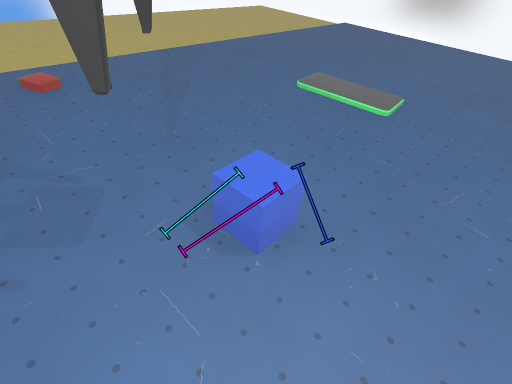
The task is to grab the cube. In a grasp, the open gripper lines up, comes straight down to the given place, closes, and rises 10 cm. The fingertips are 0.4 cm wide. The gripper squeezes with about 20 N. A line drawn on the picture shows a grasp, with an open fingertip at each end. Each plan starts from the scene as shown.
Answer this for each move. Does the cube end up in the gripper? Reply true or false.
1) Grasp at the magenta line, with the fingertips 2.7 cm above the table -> false
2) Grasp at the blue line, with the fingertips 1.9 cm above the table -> false
